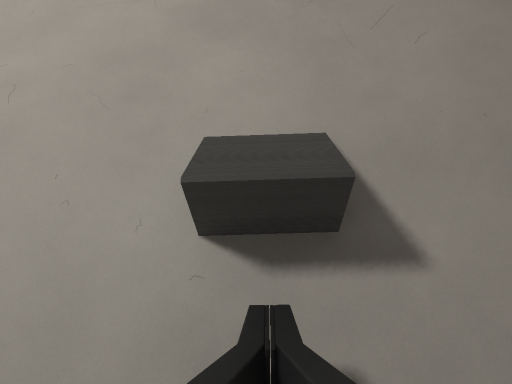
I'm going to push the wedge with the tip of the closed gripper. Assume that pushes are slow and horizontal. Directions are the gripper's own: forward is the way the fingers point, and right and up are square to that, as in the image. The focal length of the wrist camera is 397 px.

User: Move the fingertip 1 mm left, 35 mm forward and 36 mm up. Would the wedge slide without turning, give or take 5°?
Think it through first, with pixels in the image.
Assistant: The push goes from (269, 330) to (264, 181).
In the image, it goes mostly up.
The center of mass is at (266, 178). Projected to the push's height, it's at (266, 164).
The push's line passes through the center of mass.
Pushing up, through the center of mass, slides it with almost no turn.
Answer: Yes
